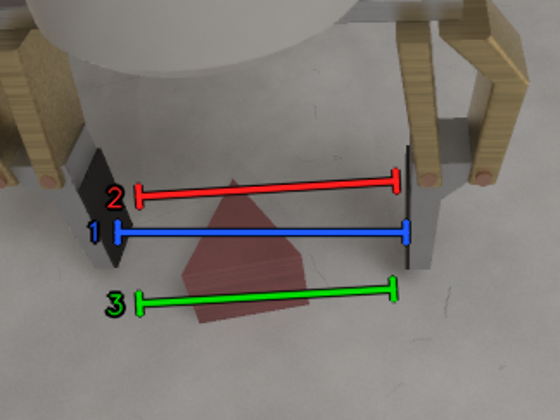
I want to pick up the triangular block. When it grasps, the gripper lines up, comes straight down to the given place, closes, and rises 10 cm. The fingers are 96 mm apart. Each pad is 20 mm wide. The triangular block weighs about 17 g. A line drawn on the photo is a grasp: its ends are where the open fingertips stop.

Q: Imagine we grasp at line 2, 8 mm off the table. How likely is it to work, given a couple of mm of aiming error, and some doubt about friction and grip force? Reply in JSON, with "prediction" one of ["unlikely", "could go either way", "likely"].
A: {"prediction": "unlikely"}
